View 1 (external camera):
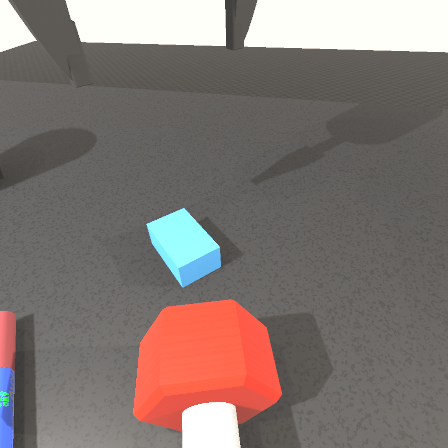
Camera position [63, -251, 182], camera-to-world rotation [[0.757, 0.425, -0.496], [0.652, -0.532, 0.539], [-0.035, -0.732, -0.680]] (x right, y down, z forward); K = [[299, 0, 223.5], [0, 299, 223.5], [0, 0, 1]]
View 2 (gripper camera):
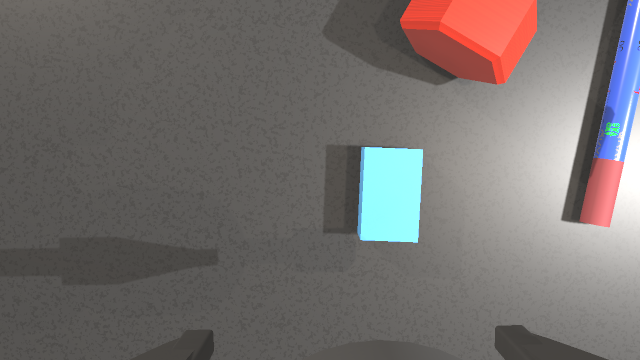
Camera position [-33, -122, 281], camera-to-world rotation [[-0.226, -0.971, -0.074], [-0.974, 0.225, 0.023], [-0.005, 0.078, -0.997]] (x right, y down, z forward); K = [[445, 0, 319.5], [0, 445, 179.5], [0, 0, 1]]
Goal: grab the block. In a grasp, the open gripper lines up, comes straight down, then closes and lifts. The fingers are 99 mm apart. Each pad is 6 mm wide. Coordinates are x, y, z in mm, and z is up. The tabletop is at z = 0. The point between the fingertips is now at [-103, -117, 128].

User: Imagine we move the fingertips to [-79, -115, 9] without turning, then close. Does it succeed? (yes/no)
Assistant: no

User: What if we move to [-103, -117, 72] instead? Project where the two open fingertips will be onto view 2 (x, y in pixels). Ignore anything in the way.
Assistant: [242, 290] and [449, 287]

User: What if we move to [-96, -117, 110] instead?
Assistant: [221, 305] and [473, 302]

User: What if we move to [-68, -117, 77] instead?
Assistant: [222, 221] and [436, 218]
